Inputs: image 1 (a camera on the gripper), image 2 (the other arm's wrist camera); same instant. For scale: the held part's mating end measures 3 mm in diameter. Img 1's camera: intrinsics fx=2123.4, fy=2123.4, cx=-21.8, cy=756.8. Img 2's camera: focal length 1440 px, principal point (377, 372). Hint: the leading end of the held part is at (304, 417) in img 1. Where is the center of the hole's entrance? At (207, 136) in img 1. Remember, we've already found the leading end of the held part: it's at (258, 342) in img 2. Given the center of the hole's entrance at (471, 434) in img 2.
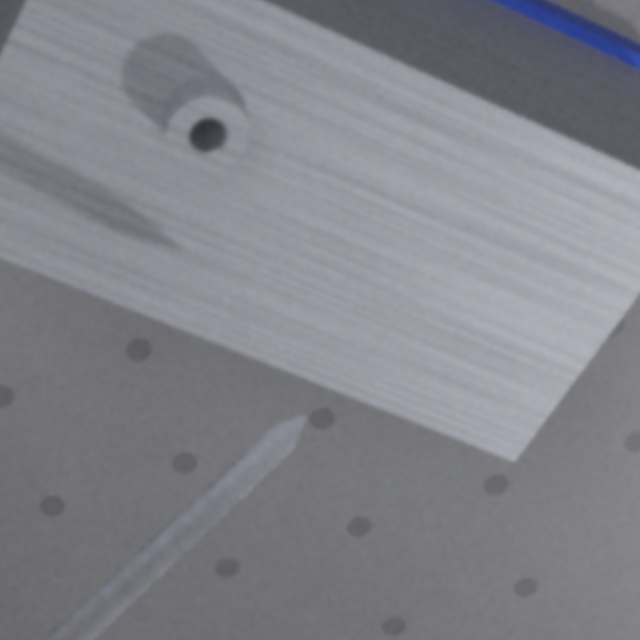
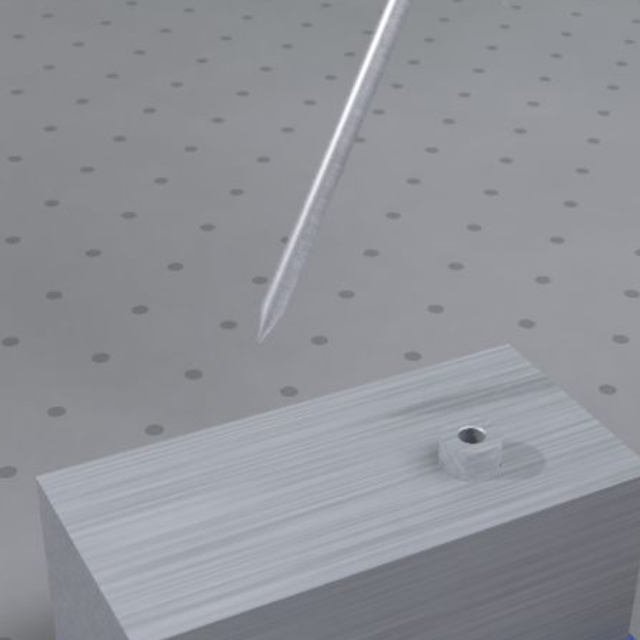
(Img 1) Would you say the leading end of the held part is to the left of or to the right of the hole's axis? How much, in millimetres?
Right, 4.0 mm

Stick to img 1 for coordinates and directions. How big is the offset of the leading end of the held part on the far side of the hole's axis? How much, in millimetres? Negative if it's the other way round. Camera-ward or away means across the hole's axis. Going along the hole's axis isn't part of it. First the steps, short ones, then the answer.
Img 1: leading end at (304, 417), hole at (207, 136)
Img 2: leading end at (258, 342), hole at (471, 434)
Let g be the gap along the axis, d the offset away from img 1's camera, and s the offset to the right in img 1
s ≈ 4.0 mm
In img 1 it looks 27.9 mm out along the axis: 0.45 g + 0.89 d - 0.02 s = 27.9
In img 2 it looks 9.2 mm out along the axis: 0.82 g + 0.17 d - 0.55 s = 9.2
Solving: g = 8.2 mm, d = 27.3 mm
Answer: 27.3

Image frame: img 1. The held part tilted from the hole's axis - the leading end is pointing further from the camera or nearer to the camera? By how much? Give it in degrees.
Further, 11°
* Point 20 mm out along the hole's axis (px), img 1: (226, 244)
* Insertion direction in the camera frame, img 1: [0.00, -0.68, 0.73]
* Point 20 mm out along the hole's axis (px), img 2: (482, 293)
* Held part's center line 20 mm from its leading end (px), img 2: (320, 192)
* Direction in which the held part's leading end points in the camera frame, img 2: [-0.39, 0.92, 0.08]
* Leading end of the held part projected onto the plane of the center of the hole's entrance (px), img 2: (259, 398)
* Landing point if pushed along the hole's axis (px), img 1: (294, 370)

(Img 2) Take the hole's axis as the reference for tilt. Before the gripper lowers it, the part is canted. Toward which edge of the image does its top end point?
Right

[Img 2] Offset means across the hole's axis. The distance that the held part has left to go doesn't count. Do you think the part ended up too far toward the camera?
No

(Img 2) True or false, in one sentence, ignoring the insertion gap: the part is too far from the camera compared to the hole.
True, it is too far from the camera.
